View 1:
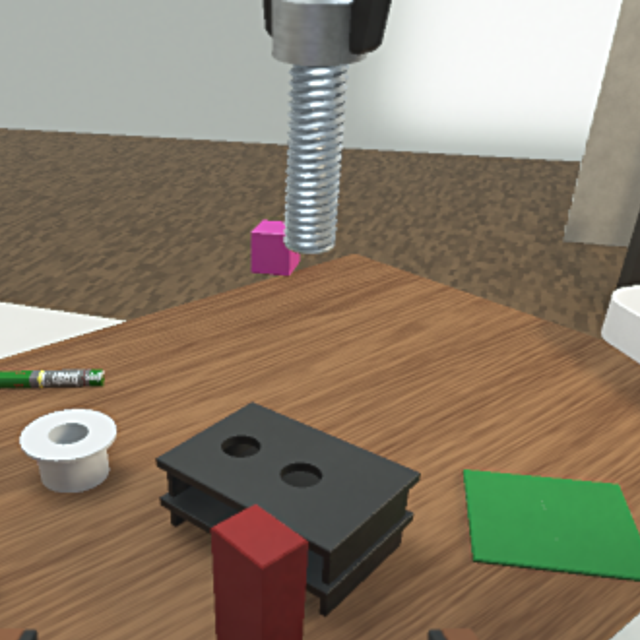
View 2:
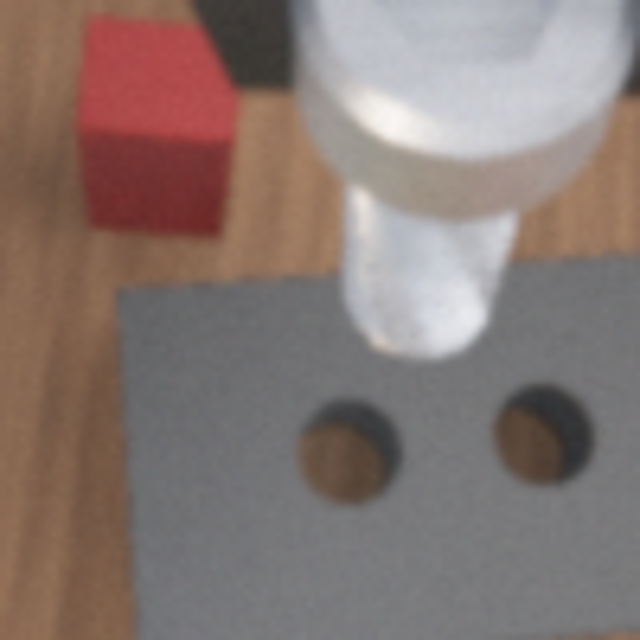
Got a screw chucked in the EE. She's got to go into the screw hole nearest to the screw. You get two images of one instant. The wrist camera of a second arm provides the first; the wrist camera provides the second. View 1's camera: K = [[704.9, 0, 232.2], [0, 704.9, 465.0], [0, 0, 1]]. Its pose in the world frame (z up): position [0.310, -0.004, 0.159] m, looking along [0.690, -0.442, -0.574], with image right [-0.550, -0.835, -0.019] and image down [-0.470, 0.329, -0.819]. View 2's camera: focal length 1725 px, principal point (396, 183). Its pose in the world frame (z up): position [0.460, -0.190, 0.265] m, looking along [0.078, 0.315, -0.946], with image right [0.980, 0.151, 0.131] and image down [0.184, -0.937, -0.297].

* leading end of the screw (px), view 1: (309, 244)
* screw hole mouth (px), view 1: (301, 474)
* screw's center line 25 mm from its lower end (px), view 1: (313, 160)
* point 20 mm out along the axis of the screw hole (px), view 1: (303, 431)
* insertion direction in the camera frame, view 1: [0.02, 0.82, 0.57]
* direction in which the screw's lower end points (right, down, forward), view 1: [0.02, 0.75, 0.67]
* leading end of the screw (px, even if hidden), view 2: (417, 286)
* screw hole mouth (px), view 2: (349, 452)
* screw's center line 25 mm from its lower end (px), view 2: (432, 200)
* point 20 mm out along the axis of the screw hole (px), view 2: (364, 431)
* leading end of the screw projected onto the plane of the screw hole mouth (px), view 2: (333, 426)
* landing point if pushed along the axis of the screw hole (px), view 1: (298, 481)
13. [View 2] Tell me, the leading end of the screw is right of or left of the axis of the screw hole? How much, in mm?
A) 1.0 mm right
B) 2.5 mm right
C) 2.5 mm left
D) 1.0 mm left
C
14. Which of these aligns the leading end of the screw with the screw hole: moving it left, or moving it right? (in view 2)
right
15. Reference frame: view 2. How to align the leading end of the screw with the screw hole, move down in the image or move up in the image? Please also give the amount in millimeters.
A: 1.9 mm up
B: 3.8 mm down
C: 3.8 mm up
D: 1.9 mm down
B
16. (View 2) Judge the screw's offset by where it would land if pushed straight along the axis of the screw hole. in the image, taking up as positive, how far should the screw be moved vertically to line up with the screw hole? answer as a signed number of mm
-3.8 mm
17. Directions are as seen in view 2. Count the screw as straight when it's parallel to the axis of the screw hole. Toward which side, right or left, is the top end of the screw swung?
left
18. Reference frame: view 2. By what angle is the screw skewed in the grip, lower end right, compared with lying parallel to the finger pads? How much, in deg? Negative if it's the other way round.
0
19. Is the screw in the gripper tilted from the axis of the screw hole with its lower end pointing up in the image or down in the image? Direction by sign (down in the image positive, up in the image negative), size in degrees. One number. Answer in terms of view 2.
+5
